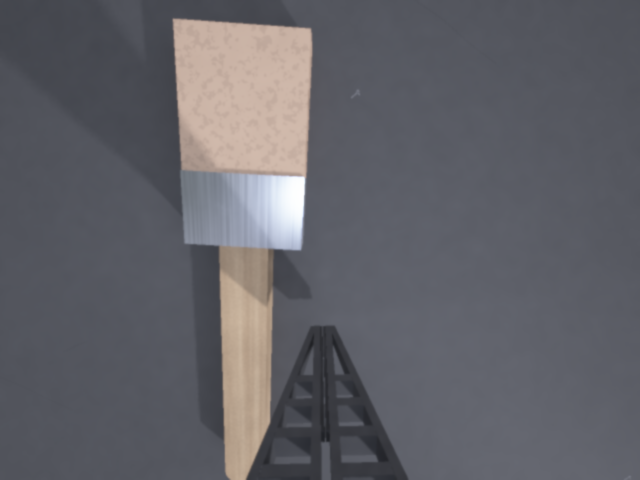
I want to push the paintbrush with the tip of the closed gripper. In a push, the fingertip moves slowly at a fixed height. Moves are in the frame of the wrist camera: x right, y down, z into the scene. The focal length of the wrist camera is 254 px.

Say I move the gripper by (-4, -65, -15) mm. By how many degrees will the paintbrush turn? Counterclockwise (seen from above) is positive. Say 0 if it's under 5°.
0
